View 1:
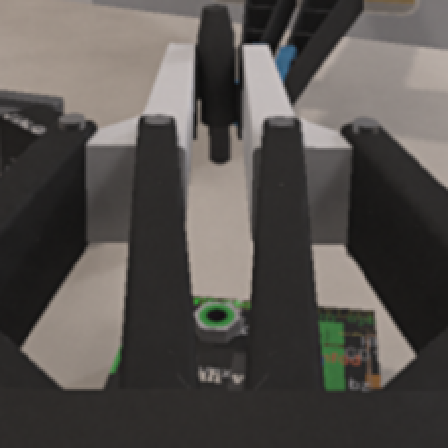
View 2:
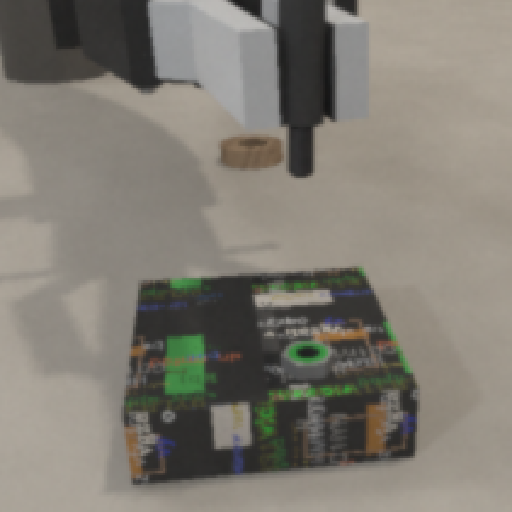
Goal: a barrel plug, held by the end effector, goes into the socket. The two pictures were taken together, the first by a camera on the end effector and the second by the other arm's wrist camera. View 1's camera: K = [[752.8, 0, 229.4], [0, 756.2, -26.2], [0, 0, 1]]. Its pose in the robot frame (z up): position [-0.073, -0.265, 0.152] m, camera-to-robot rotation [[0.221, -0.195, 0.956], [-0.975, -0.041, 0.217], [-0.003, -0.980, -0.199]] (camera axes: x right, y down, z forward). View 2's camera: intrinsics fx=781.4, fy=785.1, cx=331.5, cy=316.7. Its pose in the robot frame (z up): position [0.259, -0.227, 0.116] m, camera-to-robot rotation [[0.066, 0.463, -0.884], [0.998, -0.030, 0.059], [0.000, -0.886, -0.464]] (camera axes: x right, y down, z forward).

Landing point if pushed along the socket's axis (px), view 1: (221, 312)
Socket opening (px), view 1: (216, 315)
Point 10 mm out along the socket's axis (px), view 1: (216, 281)
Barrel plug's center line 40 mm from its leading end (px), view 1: (215, 9)
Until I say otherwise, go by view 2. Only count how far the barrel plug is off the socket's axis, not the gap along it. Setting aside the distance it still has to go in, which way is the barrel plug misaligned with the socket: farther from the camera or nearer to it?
Nearer
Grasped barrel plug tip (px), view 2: (301, 175)
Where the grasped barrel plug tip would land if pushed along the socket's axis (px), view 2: (304, 355)
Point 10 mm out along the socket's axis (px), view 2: (307, 314)
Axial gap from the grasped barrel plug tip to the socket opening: 43.3 mm
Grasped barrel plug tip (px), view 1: (220, 161)
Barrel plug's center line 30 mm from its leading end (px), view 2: (301, 21)
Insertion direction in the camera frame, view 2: [0.00, 0.89, 0.46]
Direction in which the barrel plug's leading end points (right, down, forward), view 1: [0.03, 0.98, 0.21]
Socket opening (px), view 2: (307, 352)
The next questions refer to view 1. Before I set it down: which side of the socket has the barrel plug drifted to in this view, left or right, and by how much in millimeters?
Right, 1.2 millimeters
